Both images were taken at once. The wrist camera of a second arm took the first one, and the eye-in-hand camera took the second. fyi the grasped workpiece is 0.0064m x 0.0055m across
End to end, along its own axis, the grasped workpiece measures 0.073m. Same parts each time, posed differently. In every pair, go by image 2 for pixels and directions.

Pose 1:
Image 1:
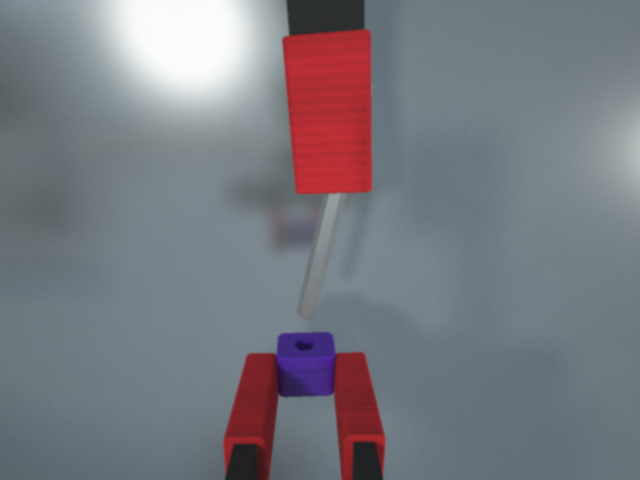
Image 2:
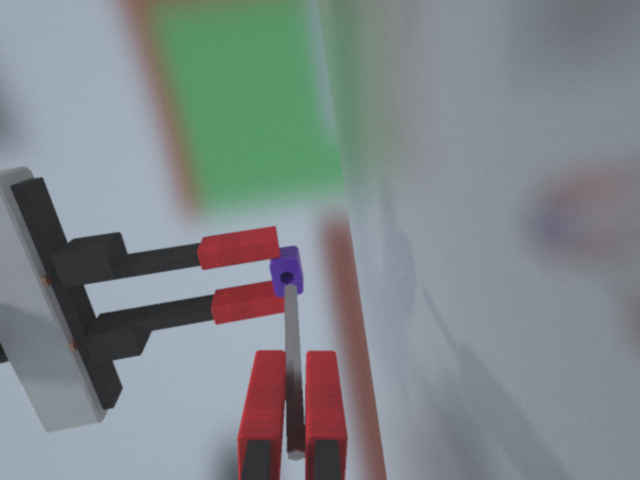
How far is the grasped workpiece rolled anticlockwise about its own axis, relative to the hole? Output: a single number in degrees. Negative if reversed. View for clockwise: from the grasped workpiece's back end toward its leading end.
-10
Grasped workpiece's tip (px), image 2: (290, 288)
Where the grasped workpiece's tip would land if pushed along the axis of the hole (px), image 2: (290, 277)

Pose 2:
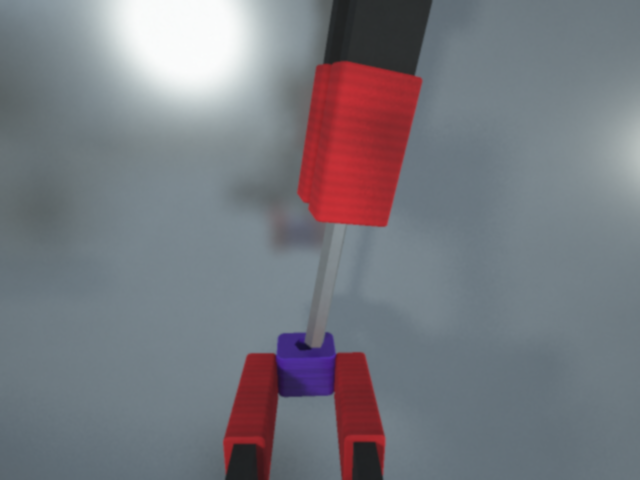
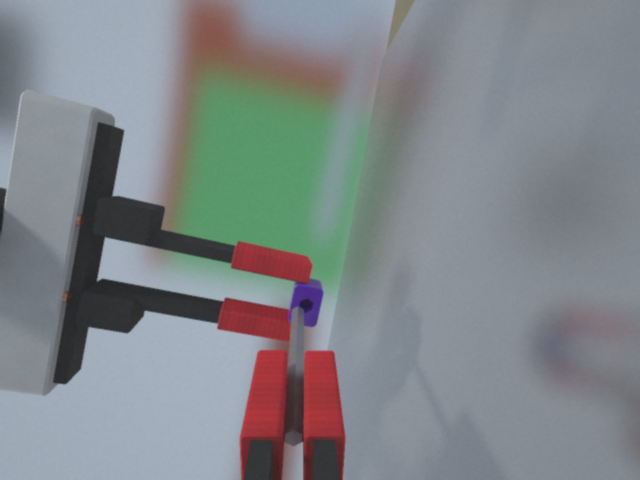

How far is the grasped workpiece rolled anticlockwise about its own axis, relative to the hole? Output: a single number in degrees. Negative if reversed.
+11
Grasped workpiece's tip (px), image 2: (297, 312)
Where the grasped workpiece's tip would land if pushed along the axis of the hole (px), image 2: (298, 310)

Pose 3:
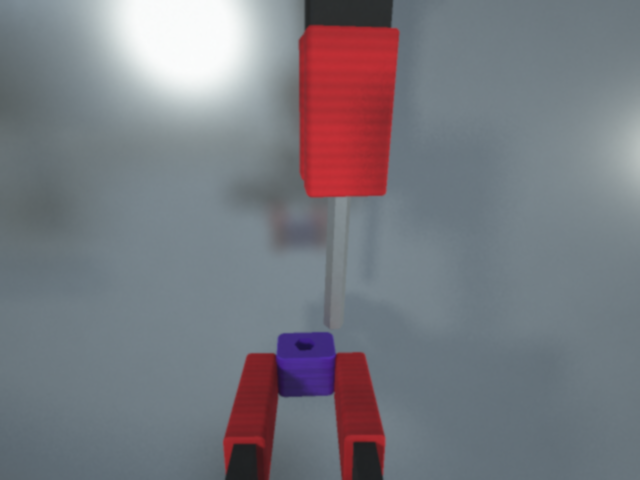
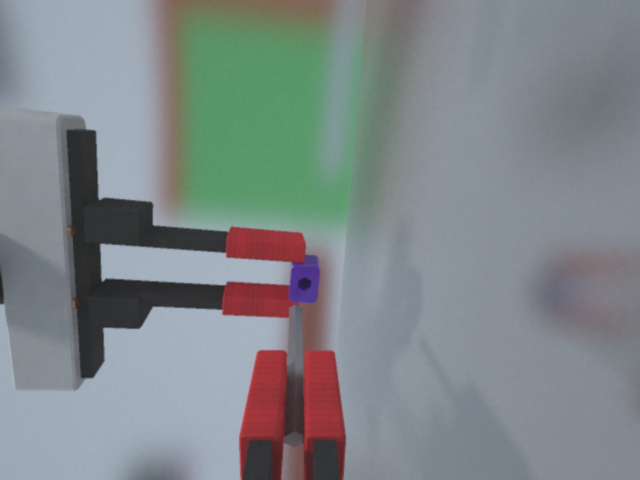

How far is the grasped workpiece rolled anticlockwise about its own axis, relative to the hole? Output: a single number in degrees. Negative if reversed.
+4
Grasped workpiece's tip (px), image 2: (295, 310)
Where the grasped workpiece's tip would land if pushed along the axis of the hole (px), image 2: (296, 300)

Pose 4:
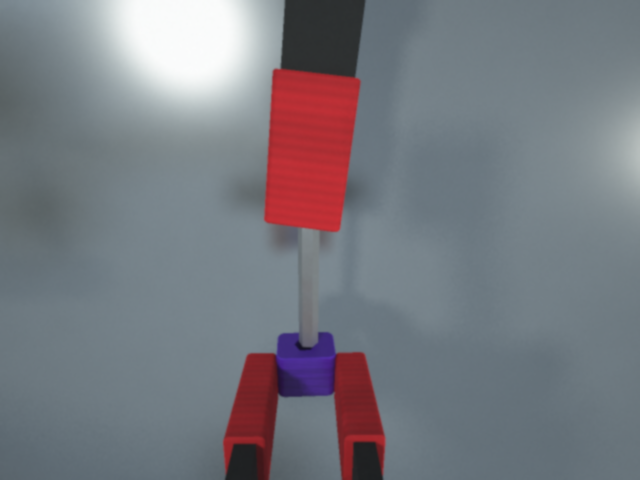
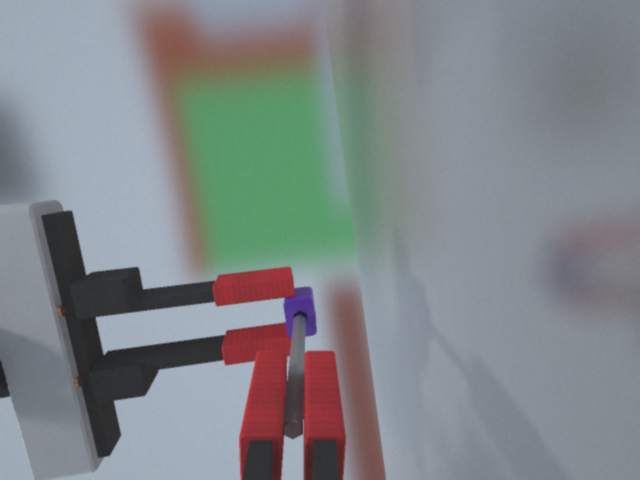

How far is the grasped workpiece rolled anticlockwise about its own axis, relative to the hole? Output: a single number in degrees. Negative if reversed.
-9
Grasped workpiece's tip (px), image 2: (299, 321)
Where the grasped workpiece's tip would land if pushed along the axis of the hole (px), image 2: (299, 320)
